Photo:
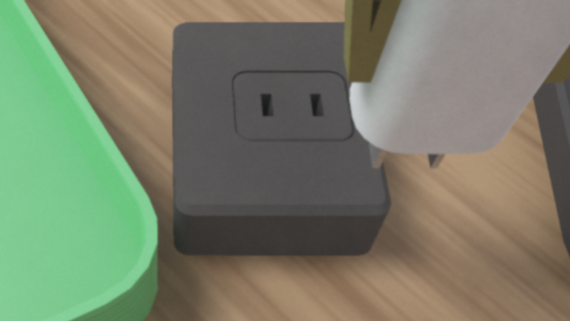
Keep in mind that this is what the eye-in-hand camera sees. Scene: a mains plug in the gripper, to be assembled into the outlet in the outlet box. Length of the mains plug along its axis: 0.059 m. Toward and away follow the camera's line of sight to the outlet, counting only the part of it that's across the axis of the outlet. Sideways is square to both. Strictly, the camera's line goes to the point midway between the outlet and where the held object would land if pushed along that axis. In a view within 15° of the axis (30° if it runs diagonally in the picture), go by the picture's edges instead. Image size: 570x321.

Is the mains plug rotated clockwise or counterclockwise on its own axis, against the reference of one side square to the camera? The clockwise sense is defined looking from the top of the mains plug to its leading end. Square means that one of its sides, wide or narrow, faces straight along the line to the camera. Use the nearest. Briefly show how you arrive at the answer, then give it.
Across its leading end, its midline runs from (370, 157) to (434, 157)
Square to the camera, that would run from (372, 144) to (432, 170)
So it's rolled about 30° counterclockwise
=> Counterclockwise
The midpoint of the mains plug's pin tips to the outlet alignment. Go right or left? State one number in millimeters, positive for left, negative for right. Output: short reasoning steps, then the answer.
Leading end at (402, 157), outlet at (291, 104)
Gap along the axis ≈ 12.0 mm
Pushed straight in, it lands at (387, 189)
Its miss has a component of 117.0 px right
Scale that way ≈ 4.14 px/mm
Offset = 117.0 / 4.14 = 28.3 mm
=> 28.3
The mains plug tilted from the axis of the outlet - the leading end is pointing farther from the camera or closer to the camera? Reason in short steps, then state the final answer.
If it were straight, the mains plug would be seen about 43° from end-on
It's seen about 39° from end-on
Its top leans 43 - 39 = 4° closer to the camera, so its leading end points farther from the camera
=> Farther
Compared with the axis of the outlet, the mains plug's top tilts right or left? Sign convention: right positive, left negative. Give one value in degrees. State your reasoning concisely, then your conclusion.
Leading end at (402, 157)
30 mm back along its center line: (451, 62)
If it were straight, that would be at (448, 54)
The difference has a component of 4.2 px right
At about 5.6 px/mm, that's 4.2 / 5.6 = 0.8 mm
Its top leans asin(0.8 / 30) = 2° that way, so its leading end points left
=> 2
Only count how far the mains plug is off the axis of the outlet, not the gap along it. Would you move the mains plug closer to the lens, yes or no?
No
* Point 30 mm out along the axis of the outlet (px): (313, 8)
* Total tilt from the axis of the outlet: 4°
